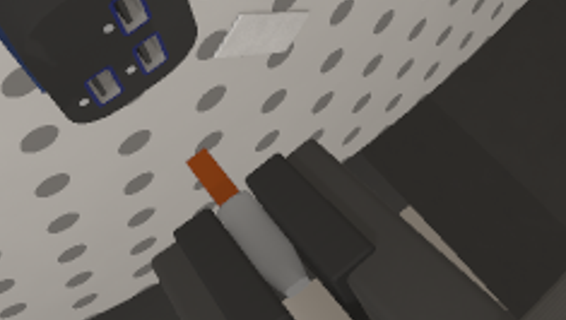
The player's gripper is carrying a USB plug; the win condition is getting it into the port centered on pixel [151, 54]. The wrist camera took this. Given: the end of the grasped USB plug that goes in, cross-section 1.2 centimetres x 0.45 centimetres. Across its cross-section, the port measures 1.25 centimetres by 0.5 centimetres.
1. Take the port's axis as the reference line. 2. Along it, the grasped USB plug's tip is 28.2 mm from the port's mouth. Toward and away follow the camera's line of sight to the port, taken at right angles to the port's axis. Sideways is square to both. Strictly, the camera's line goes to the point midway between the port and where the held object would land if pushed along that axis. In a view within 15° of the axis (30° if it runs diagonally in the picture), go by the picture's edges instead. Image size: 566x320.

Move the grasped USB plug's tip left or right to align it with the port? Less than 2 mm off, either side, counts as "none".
right
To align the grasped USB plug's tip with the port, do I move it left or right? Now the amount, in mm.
6 mm right
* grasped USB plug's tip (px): (201, 164)
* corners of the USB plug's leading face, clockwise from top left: (184, 161), (204, 146), (217, 166), (198, 180)
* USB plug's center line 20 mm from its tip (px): (260, 239)
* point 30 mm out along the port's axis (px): (232, 155)
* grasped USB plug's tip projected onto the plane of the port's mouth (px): (126, 66)
